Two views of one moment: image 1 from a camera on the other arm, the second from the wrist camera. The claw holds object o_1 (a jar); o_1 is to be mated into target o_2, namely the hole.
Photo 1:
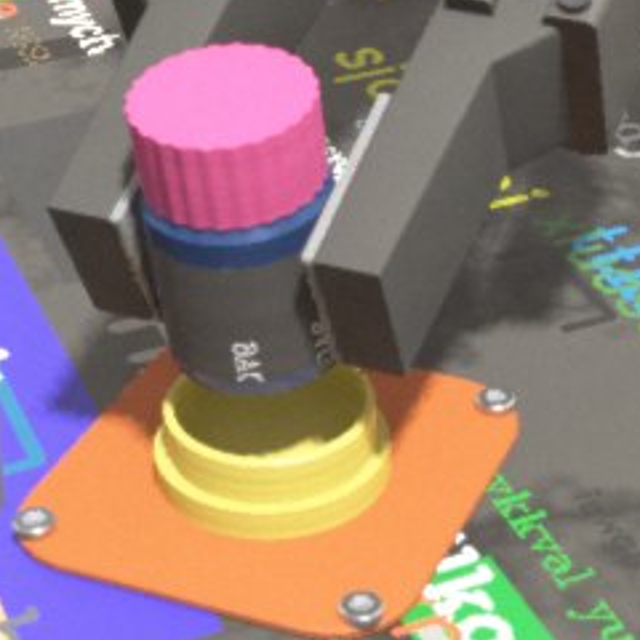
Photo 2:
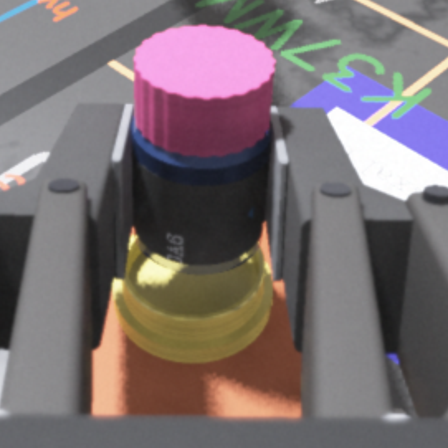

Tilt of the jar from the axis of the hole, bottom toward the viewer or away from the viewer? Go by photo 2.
toward
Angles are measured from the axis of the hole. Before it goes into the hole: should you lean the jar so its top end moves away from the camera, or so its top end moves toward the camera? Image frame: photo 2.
toward
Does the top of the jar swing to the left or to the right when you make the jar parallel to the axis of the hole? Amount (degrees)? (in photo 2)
1 degree left
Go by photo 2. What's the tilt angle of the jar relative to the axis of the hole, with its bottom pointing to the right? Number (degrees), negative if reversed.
-1
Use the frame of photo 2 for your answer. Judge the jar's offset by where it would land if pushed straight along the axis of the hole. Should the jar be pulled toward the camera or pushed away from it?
pushed
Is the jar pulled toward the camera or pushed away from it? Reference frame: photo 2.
pulled
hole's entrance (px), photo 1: [269, 400]
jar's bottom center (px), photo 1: [263, 345]
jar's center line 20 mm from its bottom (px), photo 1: [244, 231]
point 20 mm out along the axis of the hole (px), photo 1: [261, 281]
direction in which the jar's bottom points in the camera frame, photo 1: [0.05, 0.71, 0.70]
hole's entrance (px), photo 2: [193, 261]
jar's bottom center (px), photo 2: [197, 237]
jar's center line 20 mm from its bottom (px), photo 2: [200, 157]
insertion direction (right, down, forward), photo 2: [-0.02, 0.69, 0.72]
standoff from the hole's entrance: 8.6 mm
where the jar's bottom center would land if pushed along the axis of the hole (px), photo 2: [197, 265]
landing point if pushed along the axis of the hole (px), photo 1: [266, 395]
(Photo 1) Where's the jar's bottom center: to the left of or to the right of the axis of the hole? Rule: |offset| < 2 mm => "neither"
neither
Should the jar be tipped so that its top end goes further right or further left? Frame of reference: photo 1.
right
